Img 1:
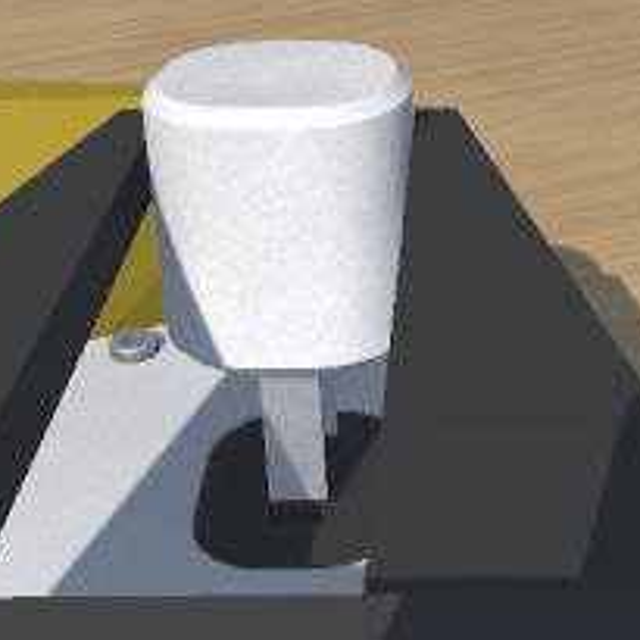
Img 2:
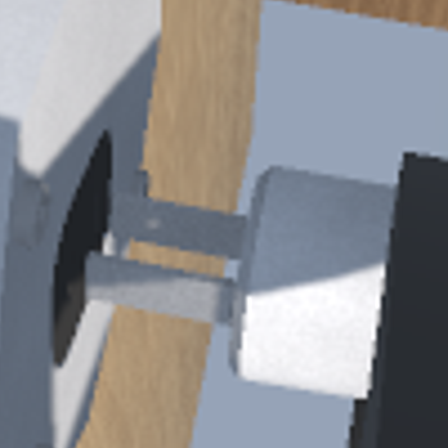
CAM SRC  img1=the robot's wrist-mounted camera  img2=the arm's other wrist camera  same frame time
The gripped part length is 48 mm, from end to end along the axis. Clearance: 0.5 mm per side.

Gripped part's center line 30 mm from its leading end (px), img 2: (333, 286)
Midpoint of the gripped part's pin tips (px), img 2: (98, 242)

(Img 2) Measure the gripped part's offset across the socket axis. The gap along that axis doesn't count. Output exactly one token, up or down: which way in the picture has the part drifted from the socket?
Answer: up

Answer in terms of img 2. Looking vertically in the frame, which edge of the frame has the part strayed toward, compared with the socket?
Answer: The top edge
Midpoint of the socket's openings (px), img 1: (305, 482)
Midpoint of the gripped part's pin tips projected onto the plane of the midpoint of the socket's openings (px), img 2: (86, 240)

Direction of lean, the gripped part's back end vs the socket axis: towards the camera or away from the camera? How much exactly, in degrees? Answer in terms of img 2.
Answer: 0°
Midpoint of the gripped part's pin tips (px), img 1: (305, 464)
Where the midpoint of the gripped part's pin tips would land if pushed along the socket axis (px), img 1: (306, 476)
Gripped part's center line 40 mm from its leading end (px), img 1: (283, 147)
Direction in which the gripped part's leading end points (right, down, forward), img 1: [0.01, 0.92, 0.40]
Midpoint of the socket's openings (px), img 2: (83, 246)
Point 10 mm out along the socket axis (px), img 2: (161, 262)
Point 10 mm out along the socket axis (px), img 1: (300, 409)

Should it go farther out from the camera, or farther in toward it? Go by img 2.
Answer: Farther in toward the camera, 1 mm.
